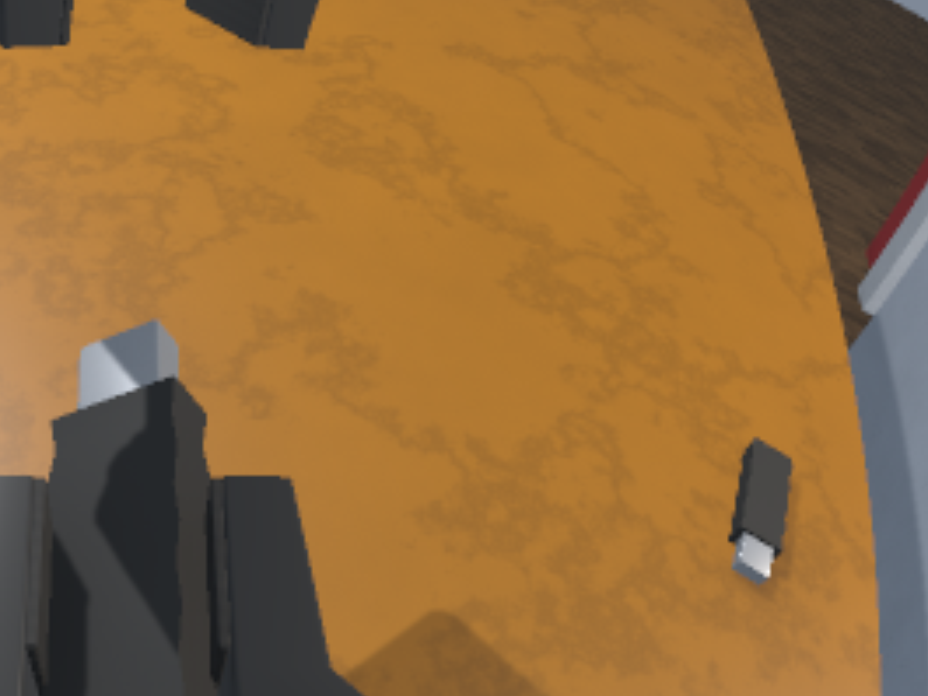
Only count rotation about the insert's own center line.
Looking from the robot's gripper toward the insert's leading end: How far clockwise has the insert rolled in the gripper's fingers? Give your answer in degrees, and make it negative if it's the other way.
-30
